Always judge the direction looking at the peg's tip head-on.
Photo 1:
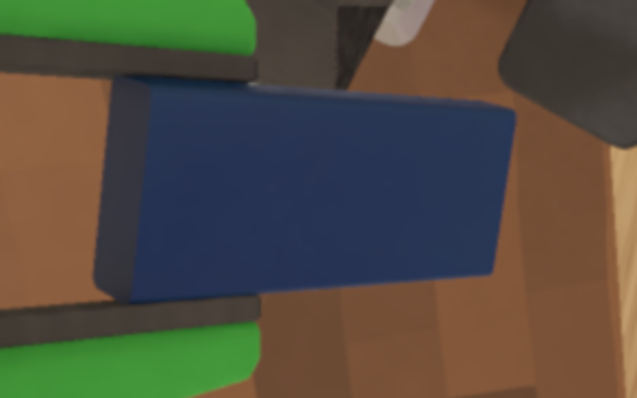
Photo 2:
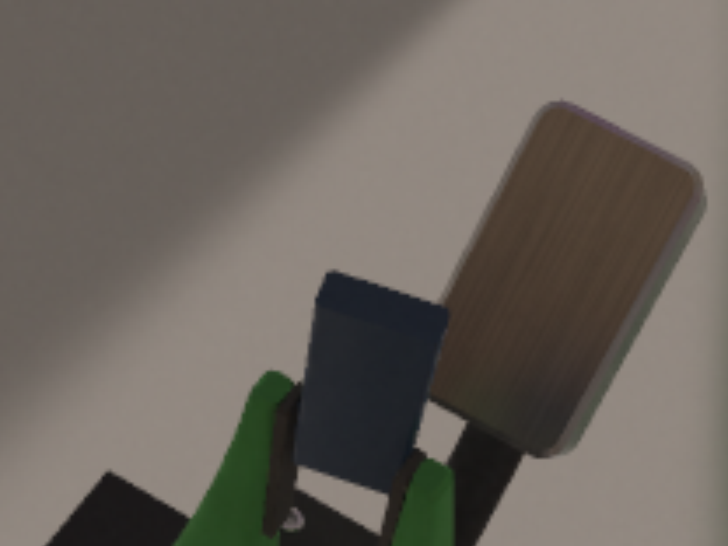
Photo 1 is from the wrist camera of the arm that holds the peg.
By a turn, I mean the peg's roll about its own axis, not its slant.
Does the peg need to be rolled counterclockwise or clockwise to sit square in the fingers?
clockwise
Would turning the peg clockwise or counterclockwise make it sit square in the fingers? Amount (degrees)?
clockwise, 13°
